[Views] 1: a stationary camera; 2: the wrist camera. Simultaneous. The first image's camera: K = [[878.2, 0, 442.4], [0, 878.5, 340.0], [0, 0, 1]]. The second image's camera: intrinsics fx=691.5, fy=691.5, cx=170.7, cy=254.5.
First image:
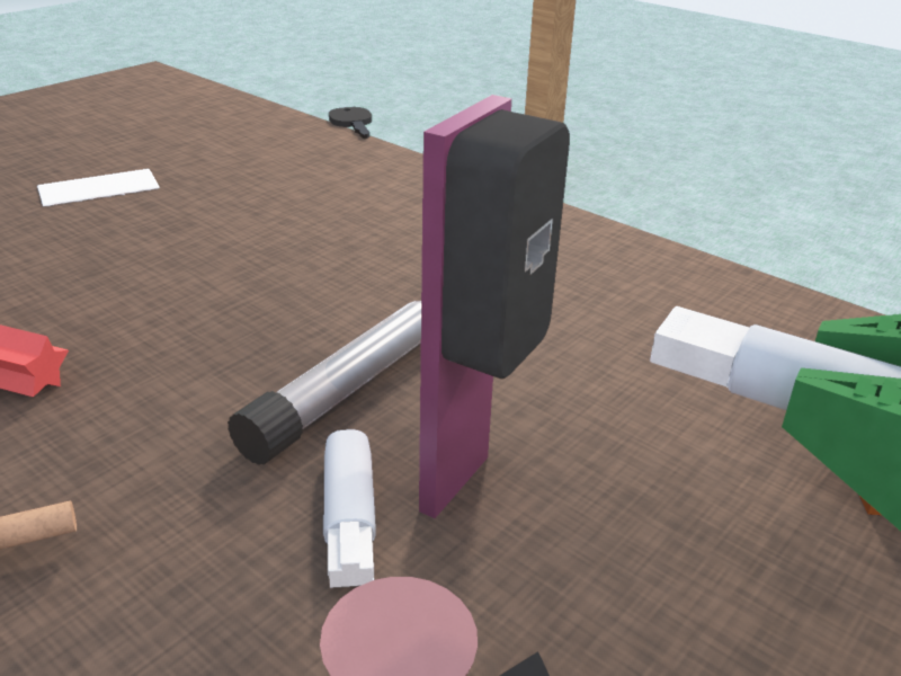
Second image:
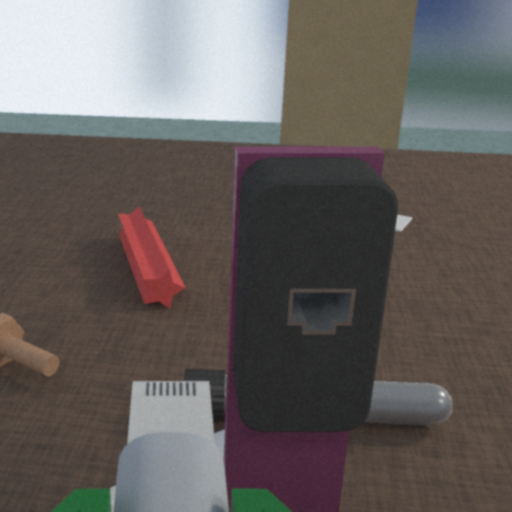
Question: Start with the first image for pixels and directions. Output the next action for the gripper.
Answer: Shift the held connector 10.7 mm up in the image and 30.8 mm away from the camera. Then push it straight in.
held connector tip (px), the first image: (662,333)
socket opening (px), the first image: (538,244)
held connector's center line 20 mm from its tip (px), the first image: (767,365)
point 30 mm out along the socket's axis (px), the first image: (656,278)
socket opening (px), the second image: (321,307)
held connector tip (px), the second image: (170,398)
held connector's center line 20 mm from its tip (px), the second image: (171,491)
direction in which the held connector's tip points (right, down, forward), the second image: [0.00, -0.40, 0.91]
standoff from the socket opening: 41.5 mm
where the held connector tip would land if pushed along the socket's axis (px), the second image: (171,281)
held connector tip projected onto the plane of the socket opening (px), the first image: (475,275)
